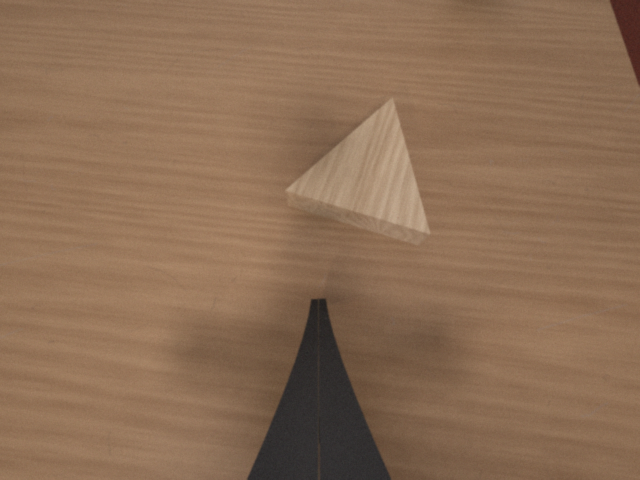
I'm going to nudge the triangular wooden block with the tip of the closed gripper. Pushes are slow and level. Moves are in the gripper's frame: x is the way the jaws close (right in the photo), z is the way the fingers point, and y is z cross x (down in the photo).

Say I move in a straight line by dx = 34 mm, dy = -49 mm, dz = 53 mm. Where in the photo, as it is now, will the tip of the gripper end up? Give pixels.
[379, 172]

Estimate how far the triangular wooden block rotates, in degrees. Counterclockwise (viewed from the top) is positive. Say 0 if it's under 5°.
20
